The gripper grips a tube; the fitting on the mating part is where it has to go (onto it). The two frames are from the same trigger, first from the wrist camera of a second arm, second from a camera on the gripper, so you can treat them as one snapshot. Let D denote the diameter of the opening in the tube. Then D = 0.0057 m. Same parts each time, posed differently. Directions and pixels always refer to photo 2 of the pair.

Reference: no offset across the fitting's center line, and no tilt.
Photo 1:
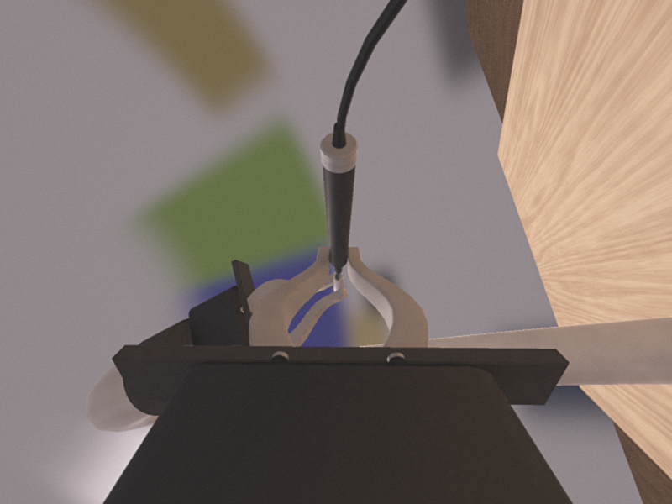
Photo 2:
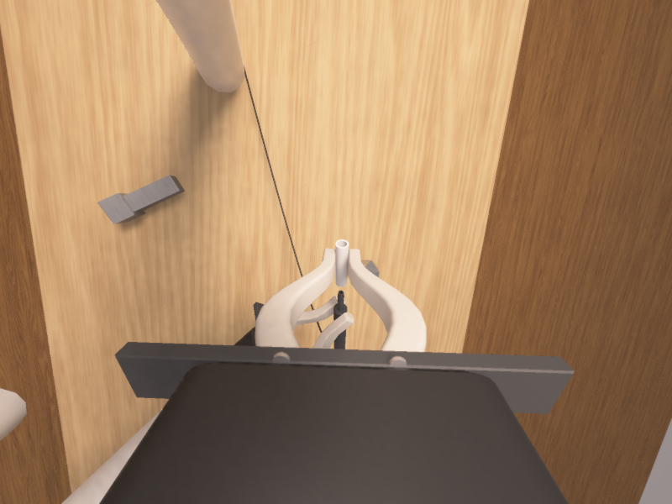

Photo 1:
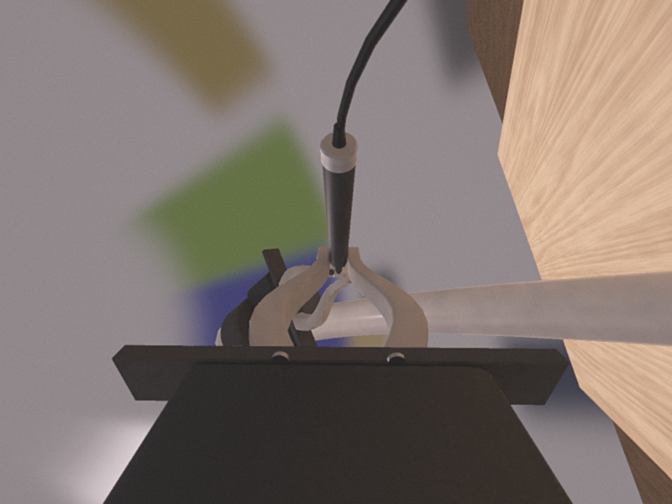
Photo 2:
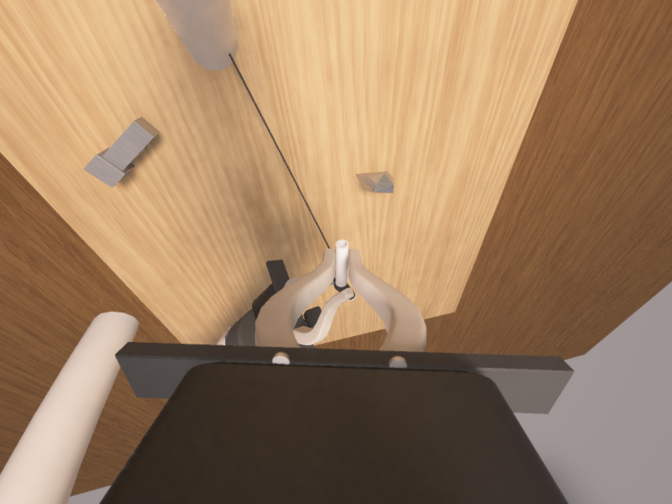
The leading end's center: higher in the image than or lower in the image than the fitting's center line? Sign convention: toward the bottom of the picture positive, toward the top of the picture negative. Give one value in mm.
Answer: 3.9
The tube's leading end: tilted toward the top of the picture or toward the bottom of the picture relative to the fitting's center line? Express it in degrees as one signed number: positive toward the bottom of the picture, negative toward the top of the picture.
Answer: 30
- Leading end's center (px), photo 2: [341, 282]
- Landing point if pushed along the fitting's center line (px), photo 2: [343, 285]

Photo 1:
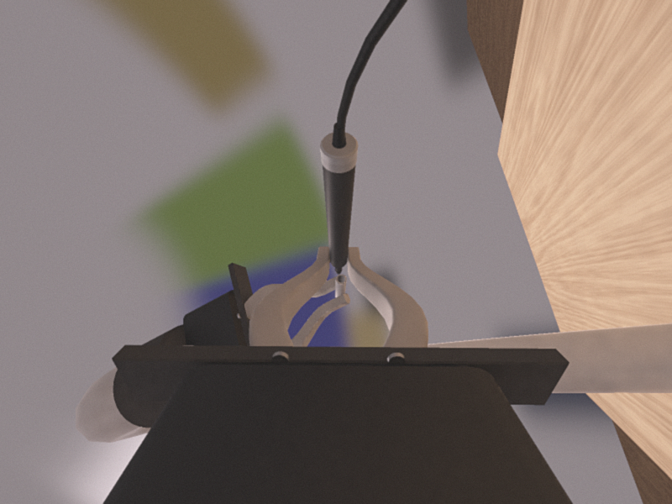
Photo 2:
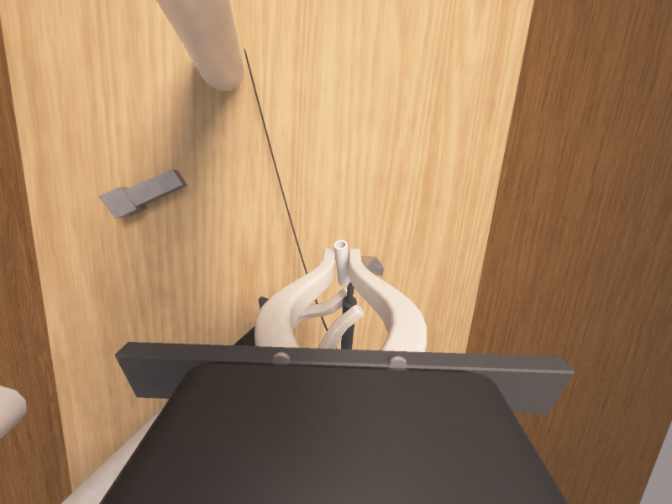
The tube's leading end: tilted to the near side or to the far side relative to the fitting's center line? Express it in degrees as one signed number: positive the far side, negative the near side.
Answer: 3
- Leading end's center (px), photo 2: [343, 281]
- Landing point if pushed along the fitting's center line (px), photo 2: [343, 284]

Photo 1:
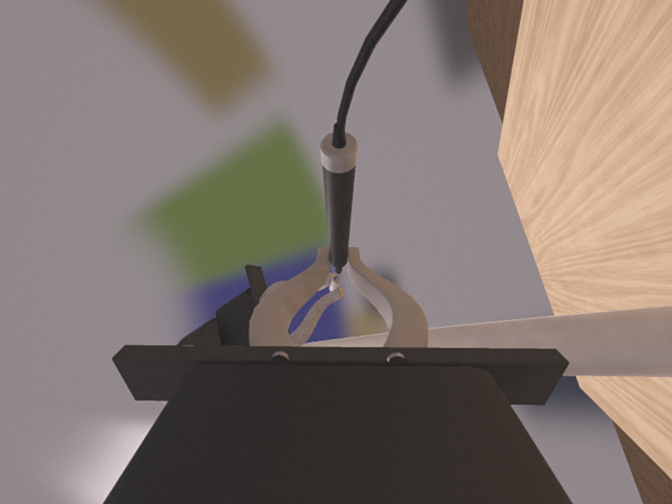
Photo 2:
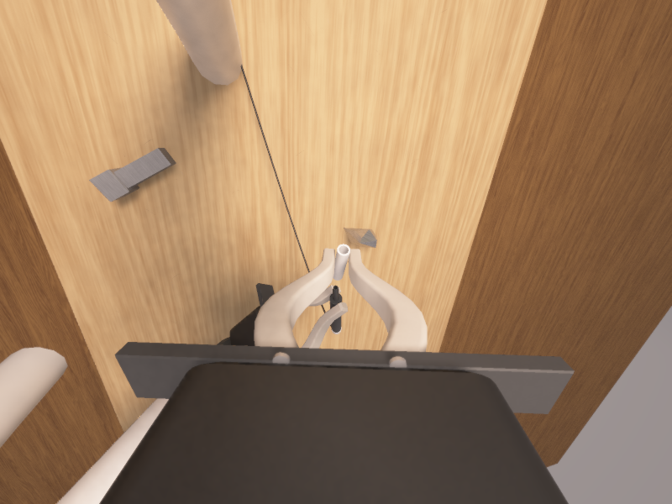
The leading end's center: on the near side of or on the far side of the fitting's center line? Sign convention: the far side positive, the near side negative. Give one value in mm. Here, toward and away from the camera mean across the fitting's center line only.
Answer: -0.3
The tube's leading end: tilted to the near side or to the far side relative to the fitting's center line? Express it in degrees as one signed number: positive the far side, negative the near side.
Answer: 4
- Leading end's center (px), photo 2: [337, 275]
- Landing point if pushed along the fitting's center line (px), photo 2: [337, 287]

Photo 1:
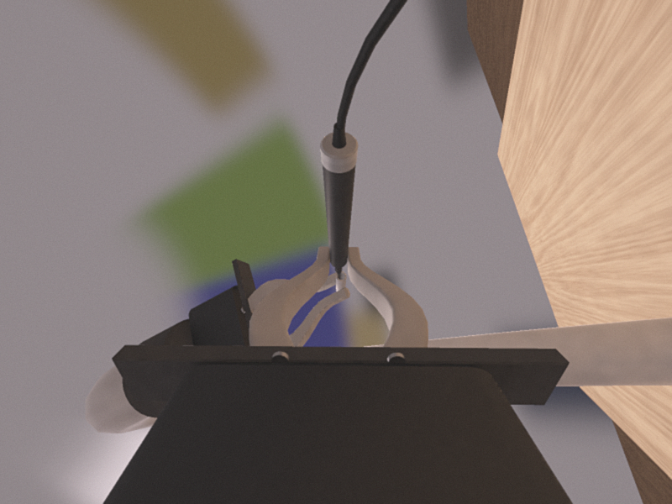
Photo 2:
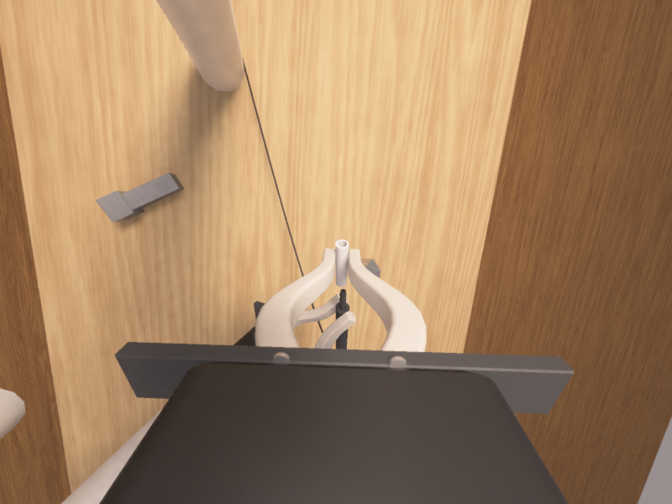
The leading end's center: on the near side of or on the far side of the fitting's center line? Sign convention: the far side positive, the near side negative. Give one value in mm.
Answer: 1.5
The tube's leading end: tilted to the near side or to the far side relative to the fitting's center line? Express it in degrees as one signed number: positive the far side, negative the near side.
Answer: 0
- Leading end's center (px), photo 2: [341, 282]
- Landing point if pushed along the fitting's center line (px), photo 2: [341, 289]
